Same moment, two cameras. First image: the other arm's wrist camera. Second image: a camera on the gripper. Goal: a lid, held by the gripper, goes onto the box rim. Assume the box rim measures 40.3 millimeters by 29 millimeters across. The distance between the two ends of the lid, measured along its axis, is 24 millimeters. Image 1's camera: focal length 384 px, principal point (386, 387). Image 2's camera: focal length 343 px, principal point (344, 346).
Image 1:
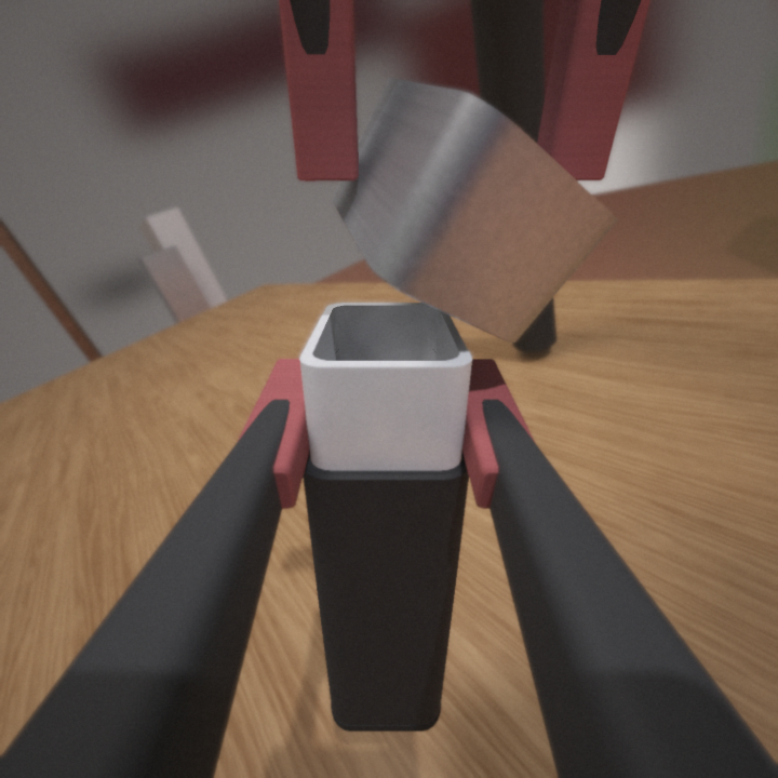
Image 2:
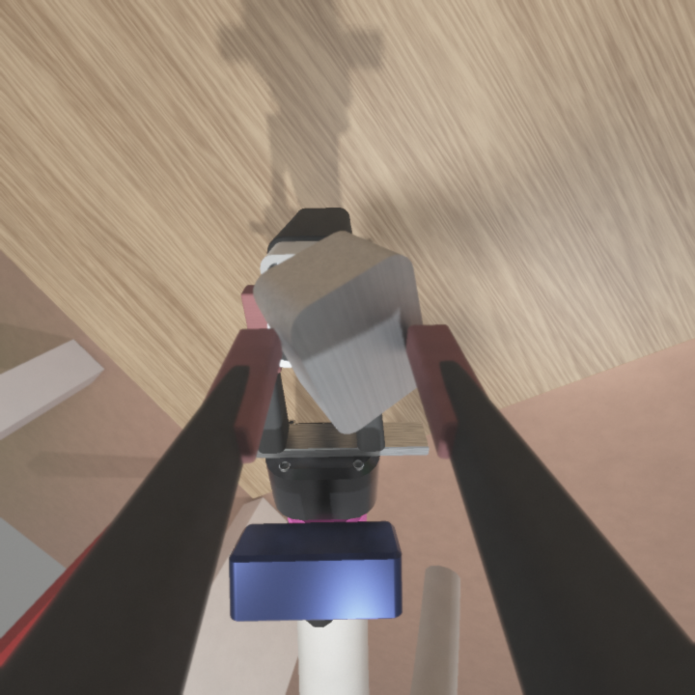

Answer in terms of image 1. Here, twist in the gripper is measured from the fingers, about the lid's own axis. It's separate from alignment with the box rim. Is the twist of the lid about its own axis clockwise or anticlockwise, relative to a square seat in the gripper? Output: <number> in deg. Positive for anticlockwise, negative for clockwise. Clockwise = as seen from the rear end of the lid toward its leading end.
17.5

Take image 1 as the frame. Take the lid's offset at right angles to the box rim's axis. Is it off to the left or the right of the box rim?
right

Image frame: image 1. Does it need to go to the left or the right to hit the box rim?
left

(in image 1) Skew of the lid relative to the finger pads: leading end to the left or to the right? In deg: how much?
30.3 deg left

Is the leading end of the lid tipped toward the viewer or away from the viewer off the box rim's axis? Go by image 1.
away

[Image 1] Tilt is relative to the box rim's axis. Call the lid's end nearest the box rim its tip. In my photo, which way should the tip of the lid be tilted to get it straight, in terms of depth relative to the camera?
Toward the camera

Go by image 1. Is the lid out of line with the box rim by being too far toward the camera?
No

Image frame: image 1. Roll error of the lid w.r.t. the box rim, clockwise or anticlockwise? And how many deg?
19.2 deg anticlockwise

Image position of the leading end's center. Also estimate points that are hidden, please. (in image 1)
(417, 265)

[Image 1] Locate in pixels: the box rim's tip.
(386, 327)

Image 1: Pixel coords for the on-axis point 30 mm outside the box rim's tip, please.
(386, 157)

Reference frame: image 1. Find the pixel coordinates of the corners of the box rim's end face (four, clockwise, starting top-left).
(328, 302), (443, 302), (477, 366), (294, 366)

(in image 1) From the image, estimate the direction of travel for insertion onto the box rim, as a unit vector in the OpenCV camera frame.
[0.00, 0.89, 0.45]

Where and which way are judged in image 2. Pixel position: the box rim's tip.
(309, 315)

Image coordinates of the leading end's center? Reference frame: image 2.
(326, 316)

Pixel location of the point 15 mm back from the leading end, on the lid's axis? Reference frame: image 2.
(353, 339)

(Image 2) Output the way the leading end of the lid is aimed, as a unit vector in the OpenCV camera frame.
[-0.52, -0.46, 0.72]

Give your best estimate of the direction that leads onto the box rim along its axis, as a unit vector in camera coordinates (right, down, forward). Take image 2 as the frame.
[-0.01, -0.46, 0.89]

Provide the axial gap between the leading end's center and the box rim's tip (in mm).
12

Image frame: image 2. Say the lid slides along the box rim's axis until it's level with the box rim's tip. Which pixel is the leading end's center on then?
(328, 303)

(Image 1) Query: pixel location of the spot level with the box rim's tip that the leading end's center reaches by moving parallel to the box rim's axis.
(415, 321)
